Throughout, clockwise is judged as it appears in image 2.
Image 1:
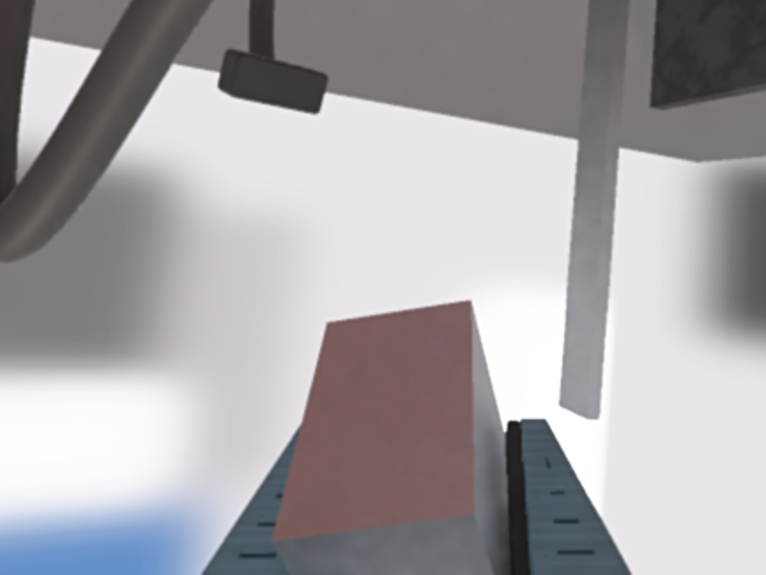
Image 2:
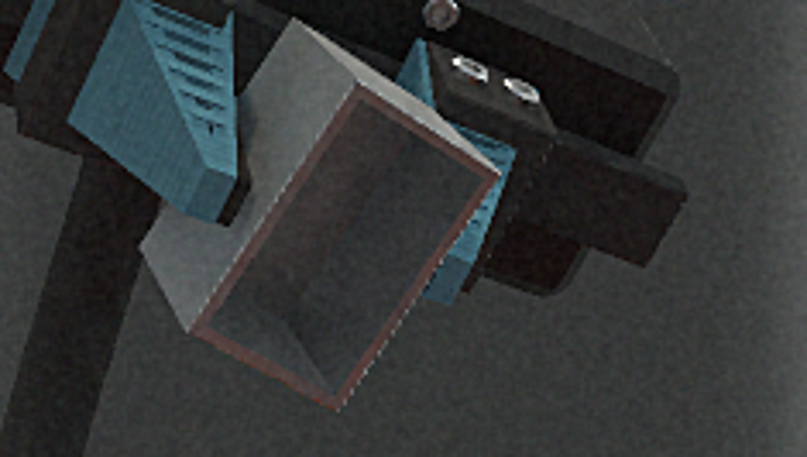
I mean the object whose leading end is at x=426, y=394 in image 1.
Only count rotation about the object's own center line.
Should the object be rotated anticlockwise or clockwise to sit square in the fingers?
Anticlockwise
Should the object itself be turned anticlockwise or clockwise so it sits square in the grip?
Anticlockwise
